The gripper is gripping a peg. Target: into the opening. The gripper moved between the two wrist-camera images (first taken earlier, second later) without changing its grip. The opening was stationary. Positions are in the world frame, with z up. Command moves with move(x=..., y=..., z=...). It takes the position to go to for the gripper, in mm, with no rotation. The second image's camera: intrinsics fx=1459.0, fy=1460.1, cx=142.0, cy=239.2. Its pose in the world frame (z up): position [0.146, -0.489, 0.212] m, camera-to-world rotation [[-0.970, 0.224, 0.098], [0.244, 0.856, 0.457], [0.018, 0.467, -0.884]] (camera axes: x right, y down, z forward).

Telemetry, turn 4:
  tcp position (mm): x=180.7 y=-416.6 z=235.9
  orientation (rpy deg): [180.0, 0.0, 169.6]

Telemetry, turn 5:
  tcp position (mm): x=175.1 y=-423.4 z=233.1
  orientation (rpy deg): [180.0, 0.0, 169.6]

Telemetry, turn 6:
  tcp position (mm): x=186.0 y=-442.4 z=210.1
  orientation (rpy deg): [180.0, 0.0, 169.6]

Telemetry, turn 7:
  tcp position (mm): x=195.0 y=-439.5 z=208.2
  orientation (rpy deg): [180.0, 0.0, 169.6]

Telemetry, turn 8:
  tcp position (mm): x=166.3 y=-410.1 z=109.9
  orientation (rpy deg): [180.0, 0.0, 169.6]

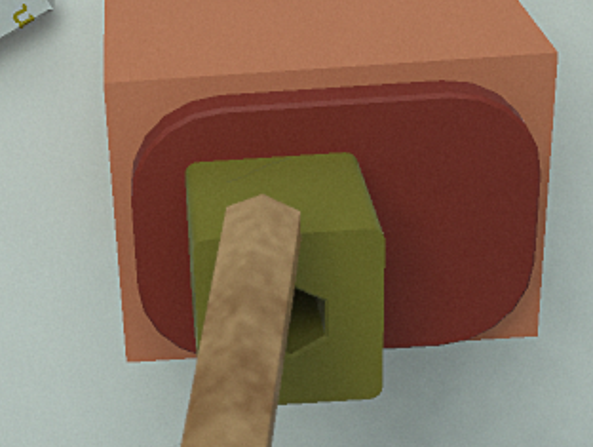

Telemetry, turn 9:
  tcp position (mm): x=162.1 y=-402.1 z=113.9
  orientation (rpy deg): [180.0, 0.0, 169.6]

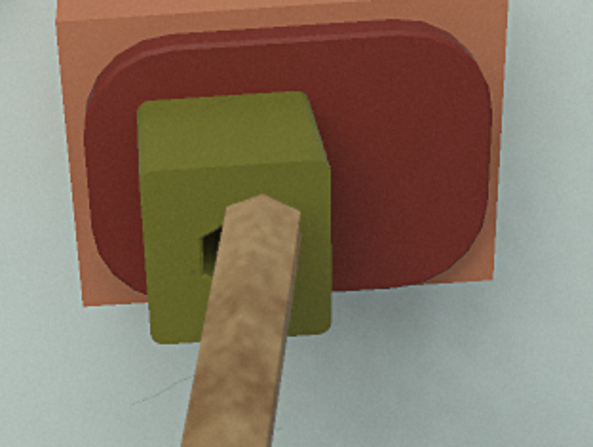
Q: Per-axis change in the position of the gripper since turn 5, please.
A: x=-13.0 y=21.3 z=-119.2
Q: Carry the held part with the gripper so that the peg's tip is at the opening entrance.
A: move(x=166.0, y=-394.1, z=104.9)
